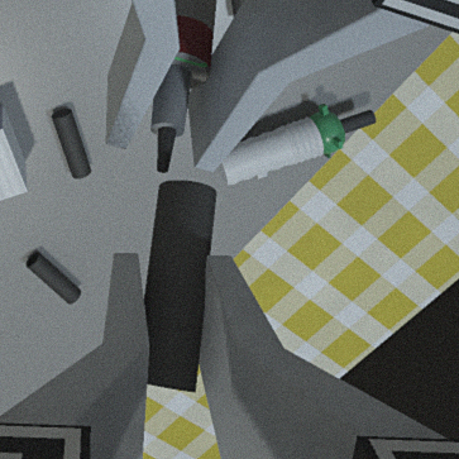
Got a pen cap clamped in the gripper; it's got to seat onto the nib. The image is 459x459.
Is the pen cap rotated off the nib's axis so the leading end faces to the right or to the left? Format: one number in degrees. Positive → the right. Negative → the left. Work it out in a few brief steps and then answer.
Leading end at (187, 188)
30 mm back along its center line: (167, 357)
If it were straight, that would be at (171, 357)
The difference has a component of 3.1 px to the left
At about 6.1 px/mm, that's 3.1 / 6.1 = 0.5 mm
Its tail end leans asin(0.5 / 30) = 1° that way, so its leading end points to the right
Answer: 1
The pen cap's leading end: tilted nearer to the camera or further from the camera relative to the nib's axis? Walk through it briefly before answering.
If it were straight, the pen cap would be seen about 69° from end-on
It's seen about 75° from end-on
Its tail end leans 75 - 69 = 6° further from the camera, so its leading end points nearer to the camera
Answer: nearer
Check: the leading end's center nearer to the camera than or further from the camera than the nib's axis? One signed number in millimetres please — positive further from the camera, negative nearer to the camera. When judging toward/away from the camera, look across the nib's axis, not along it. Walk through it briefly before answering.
Leading end at (187, 188), nib at (162, 170)
Gap along the axis ≈ 3.9 mm
Pushed straight on, it lands at (189, 168)
Its miss has a component of 5.0 px nearer to the camera
Scale that way ≈ 2.04 px/mm
Offset = 5.0 / 2.04 = 2.5 mm
Answer: -2.5
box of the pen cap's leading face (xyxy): [159, 179, 217, 196]
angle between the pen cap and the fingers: 54°
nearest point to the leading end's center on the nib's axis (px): (160, 189)
